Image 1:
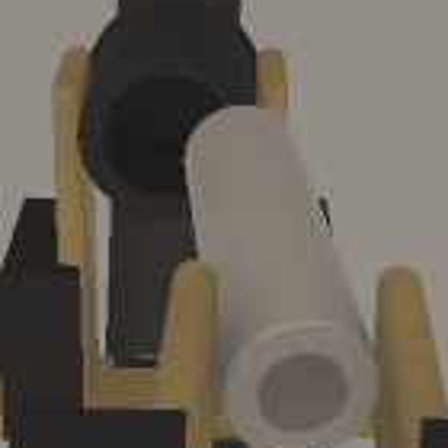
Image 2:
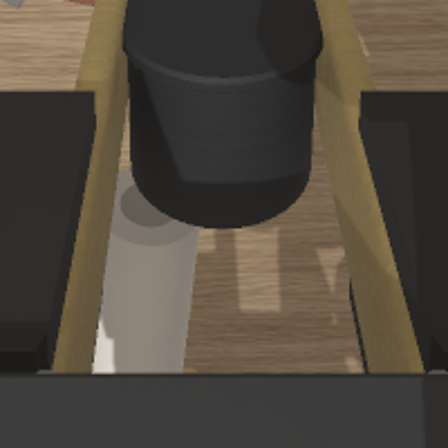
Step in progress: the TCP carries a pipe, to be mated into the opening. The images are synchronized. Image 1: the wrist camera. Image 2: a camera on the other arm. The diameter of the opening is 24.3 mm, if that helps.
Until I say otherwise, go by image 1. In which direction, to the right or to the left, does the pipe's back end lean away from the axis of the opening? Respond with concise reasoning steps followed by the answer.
Tip at (241, 158)
50 mm back along its center line: (283, 319)
If it were straight, that would be at (247, 315)
The difference has a component of 36.9 px to the right
At about 7.36 px/mm, that's 36.9 / 7.36 = 5.0 mm
Its back end leans asin(5.0 / 50) = 6° that way, so its tip points to the left
=> right
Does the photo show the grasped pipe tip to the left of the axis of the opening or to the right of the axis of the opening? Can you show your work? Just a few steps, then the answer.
Tip at (241, 158), opening at (168, 137)
Gap along the axis ≈ 11.9 mm
Pushed straight in, it lands at (240, 130)
Its miss has a component of 72.5 px to the right
Scale that way ≈ 5.4 px/mm
Offset = 72.5 / 5.4 = 13.4 mm
=> right
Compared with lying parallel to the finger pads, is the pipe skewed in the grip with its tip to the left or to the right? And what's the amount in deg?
left, 9°
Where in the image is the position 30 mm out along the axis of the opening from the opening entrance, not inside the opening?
(159, 213)
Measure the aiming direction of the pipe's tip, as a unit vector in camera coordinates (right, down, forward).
[-0.13, -0.29, 0.95]
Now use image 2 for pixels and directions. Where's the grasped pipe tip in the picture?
(149, 203)
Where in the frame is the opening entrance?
(220, 157)
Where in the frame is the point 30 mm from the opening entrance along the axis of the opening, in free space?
(219, 284)
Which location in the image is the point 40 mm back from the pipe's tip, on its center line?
(133, 364)
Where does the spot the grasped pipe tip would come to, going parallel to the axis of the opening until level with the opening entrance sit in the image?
(148, 151)
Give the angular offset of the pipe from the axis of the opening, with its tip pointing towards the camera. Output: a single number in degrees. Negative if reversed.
-1
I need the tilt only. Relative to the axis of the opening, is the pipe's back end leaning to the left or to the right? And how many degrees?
left, 6°
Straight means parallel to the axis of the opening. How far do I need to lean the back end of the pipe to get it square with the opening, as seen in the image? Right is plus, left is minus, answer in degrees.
6°
